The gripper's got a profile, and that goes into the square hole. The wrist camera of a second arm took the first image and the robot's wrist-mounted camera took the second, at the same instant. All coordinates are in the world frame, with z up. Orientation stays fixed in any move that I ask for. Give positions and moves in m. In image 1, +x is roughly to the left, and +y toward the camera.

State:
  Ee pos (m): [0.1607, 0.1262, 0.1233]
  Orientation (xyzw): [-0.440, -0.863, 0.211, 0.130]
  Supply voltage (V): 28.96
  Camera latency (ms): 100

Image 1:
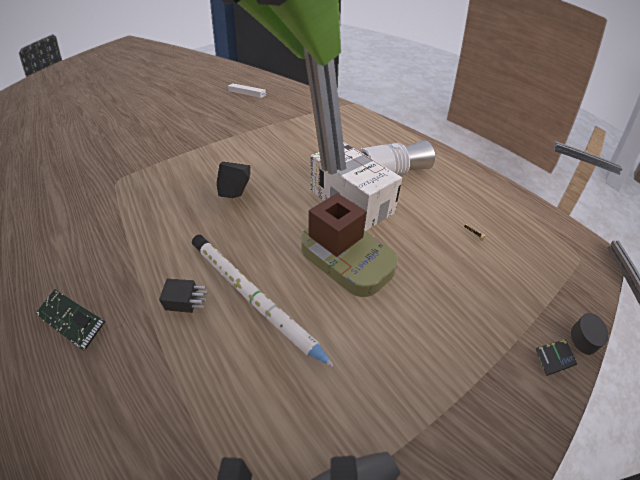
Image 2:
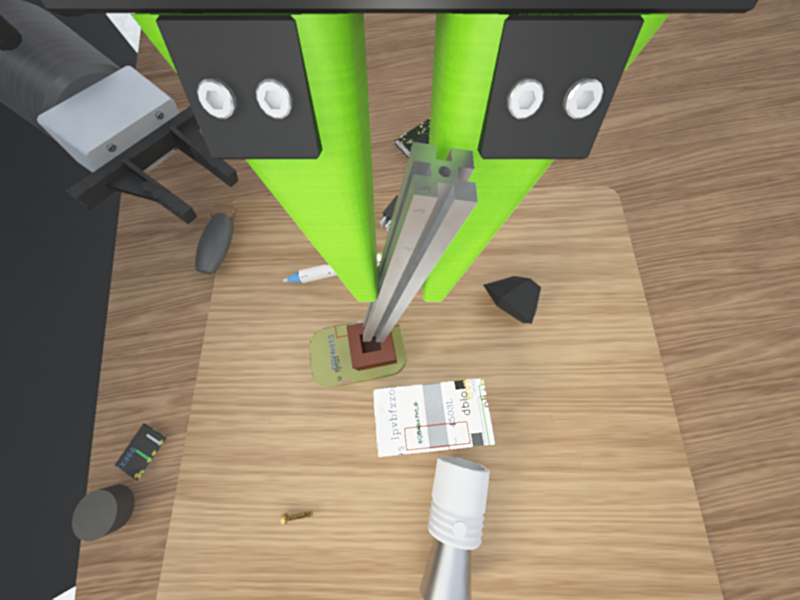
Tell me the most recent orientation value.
[-0.440, -0.863, 0.211, 0.130]
